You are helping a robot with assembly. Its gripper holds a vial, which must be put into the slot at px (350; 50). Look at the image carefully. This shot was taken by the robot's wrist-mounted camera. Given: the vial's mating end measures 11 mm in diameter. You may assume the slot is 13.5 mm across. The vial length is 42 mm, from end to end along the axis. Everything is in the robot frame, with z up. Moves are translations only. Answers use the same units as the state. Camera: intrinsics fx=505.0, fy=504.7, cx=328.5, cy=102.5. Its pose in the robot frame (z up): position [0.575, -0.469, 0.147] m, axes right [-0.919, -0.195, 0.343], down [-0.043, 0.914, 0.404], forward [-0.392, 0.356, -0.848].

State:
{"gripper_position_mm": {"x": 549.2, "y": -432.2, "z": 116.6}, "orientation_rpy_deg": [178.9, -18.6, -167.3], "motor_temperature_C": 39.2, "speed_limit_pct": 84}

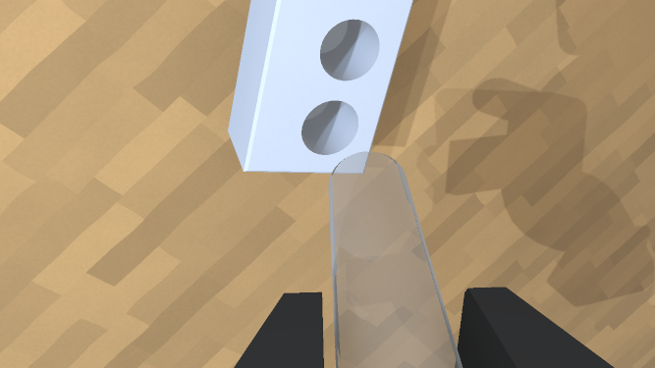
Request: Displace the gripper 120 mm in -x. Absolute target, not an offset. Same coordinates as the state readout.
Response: {"x": 429.2, "y": -432.2, "z": 116.6}
